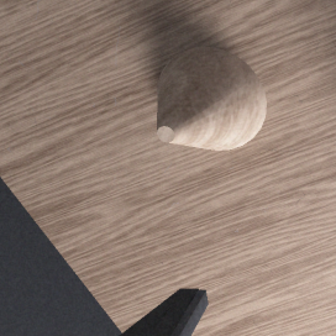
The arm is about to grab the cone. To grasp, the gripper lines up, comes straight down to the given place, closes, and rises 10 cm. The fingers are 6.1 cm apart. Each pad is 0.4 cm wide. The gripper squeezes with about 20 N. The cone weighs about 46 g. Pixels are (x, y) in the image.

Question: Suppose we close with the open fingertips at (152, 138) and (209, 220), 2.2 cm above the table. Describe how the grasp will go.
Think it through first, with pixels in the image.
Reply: Way in: clear.
Between the pads: nothing. They close 0.9 cm to the side of it.
Answer: The fingers miss it, and close on air.
